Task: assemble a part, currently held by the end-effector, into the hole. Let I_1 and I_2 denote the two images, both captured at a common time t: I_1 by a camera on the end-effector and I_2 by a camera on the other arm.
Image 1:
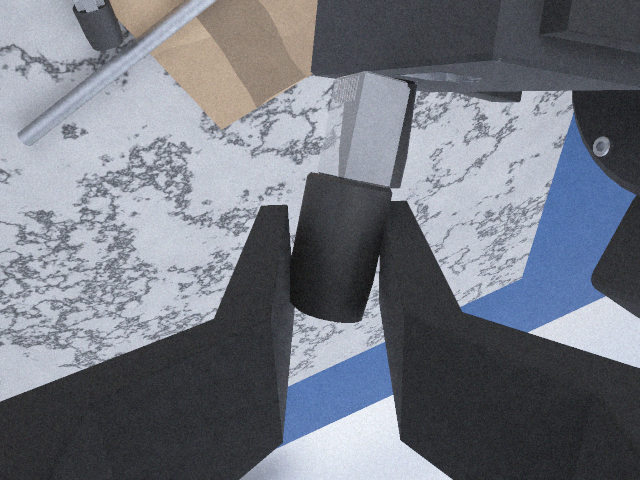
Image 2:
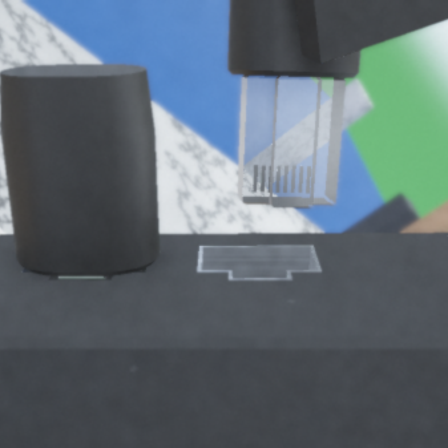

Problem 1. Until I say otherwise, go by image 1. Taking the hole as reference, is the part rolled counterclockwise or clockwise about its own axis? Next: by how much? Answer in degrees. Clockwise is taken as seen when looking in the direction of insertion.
counterclockwise, 4°
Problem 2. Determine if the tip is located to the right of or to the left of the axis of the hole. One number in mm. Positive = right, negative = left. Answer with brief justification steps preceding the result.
Tip at [370, 79], hole at [437, 76]
Gap along the axis ≈ 2.4 mm
Pushed straight in, it lands at [372, 62]
Its miss has a component of 66.4 px left
Scale that way ≈ 6.51 px/mm
Offset = 66.4 / 6.51 = 10.2 mm
=> -10.2
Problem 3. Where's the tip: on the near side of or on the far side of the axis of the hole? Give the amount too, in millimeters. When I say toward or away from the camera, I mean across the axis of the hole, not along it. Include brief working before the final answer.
Image 1: tip at [370, 79], hole at [437, 76]
Image 2: tip at [285, 200], hole at [257, 258]
Let g be the gap along the axis, d the offset away from image 1's camera, and s the offset to the right in image 1
s ≈ -10.2 mm
In image 1 it looks 1.3 mm out along the axis: 1.0 g + 0.1 d + 0.01 s = 1.3
In image 2 it looks 3.3 mm across the axis (right is positive): -0.83 d + 0.56 s = 3.3
Solving: g = 2.5 mm, d = -10.9 mm
=> near side, 10.9 mm
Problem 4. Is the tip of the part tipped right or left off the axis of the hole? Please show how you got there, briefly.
Tip at [370, 79]
30 mm back along its center line: [330, 276]
If it were straight, that would be at [346, 275]
The difference has a component of 15.1 px left
At about 6.4 px/mm, that's 15.1 / 6.4 = 2.4 mm
Its tail end leans asin(2.4 / 30) = 5° that way, so its tip points right
=> right
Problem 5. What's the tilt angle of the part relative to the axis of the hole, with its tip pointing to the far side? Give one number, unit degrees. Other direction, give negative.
5
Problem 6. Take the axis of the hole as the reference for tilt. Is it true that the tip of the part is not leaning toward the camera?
Yes
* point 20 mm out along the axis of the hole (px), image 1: [420, 197]
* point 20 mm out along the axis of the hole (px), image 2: [261, 69]
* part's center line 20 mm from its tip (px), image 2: [295, 31]
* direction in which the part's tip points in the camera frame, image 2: [-0.03, 0.95, 0.32]
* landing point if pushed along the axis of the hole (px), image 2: [284, 218]
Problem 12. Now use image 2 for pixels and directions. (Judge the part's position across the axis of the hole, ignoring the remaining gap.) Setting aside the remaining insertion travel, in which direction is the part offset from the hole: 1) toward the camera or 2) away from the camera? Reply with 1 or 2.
2
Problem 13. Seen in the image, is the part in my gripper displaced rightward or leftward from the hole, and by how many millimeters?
Rightward, 3.0 mm
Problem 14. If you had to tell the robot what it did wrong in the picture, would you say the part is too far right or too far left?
I'd say it's too far right.
